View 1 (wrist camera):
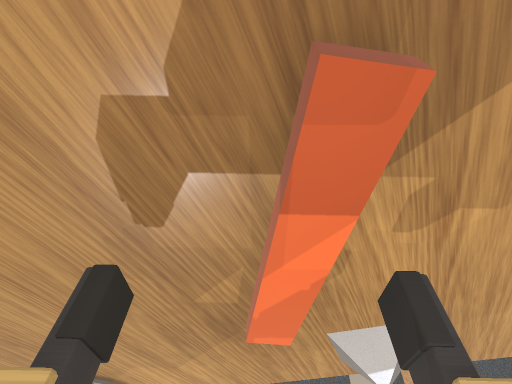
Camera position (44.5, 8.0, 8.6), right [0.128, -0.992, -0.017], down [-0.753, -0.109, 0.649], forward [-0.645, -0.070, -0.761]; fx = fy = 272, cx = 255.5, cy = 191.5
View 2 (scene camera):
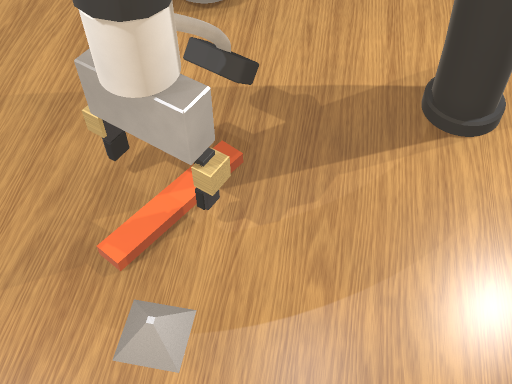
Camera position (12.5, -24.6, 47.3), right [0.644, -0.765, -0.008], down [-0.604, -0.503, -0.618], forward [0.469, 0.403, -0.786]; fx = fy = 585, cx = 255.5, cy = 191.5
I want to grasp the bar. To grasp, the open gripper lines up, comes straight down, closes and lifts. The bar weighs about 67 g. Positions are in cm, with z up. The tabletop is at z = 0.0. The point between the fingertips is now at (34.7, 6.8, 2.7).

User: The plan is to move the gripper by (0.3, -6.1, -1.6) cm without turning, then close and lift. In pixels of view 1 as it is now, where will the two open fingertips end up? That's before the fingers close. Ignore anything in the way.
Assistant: (276, 258) and (504, 263)

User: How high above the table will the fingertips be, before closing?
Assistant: 1.1 cm

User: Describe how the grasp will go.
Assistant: A finger hits the bar on the way in.

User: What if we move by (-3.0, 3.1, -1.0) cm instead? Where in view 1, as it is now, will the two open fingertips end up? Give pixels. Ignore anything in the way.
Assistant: (80, 289) and (290, 294)
